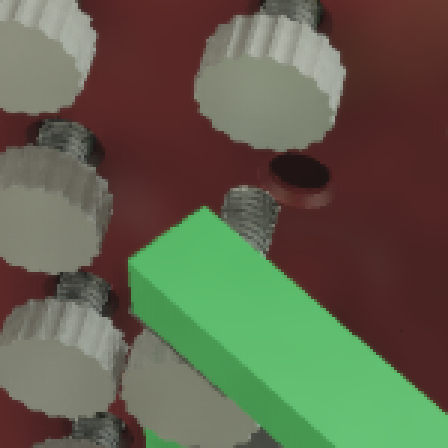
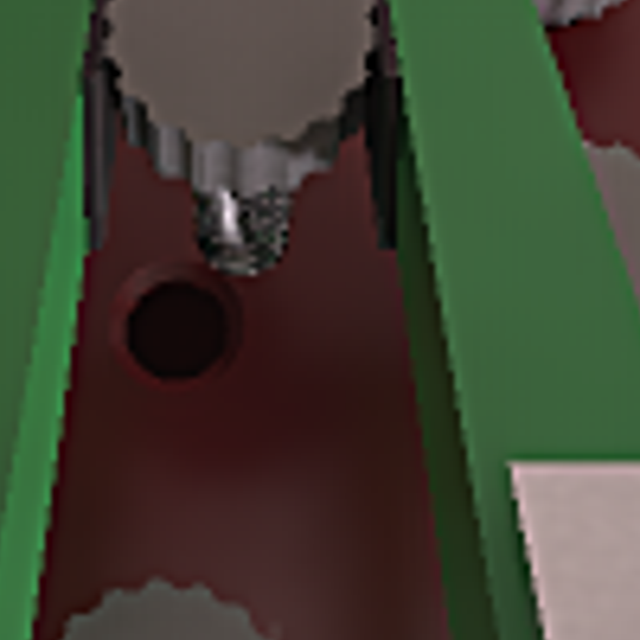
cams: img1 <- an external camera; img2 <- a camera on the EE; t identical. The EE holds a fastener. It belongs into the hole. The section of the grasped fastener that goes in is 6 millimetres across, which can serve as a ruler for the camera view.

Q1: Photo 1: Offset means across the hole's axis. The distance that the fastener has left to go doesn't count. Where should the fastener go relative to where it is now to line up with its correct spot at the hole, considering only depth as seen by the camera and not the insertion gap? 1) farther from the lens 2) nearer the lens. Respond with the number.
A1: 1

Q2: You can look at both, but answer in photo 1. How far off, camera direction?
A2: 3.6 mm too close to the camera.

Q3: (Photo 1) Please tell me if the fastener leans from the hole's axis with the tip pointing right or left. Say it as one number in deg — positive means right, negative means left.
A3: 0.6

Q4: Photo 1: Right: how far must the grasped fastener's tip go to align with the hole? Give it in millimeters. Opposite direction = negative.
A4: 3.9

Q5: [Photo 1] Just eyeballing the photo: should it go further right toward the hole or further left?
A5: It should go further right.

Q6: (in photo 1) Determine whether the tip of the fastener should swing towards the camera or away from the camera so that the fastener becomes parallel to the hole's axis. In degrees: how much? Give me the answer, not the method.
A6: 0.5 degrees away
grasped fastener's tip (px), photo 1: [252, 203]
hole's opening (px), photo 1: [297, 180]
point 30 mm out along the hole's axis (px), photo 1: [233, 407]
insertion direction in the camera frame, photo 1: [0.21, -0.66, 0.72]
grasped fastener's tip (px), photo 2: [242, 233]
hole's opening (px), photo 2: [176, 324]
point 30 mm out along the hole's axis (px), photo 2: [161, 113]
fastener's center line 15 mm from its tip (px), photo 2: [241, 123]
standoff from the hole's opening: 7.3 mm
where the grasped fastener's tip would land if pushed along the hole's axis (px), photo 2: [242, 278]
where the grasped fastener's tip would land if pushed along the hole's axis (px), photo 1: [267, 150]

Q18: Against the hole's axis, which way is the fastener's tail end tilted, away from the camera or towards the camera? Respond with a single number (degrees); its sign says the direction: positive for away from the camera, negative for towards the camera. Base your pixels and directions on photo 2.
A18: 0.7
